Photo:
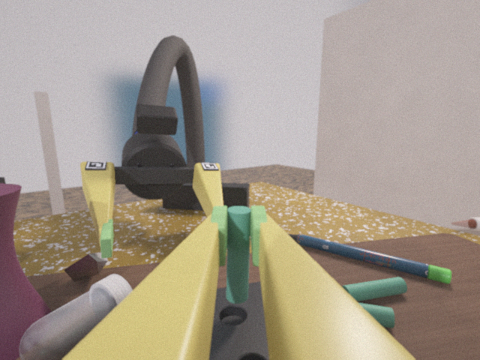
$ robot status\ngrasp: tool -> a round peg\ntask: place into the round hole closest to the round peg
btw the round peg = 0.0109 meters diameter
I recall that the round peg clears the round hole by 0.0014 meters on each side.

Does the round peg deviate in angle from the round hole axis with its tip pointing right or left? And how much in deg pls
left, 1°
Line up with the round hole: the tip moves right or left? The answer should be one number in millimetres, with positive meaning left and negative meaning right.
2.2
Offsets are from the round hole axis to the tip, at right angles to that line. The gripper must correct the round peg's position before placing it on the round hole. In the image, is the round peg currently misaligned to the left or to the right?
To the right
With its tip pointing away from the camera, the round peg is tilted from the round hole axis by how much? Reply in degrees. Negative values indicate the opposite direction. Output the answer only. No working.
1
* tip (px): [237, 296]
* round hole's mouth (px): [232, 314]
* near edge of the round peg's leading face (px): [237, 303]
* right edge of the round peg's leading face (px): [248, 296]
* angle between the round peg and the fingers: 94°
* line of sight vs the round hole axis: 51°
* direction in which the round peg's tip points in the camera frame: [-0.02, 0.98, 0.22]
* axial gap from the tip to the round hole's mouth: 10.2 mm
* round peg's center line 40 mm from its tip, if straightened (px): [237, 219]
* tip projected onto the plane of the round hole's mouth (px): [237, 314]
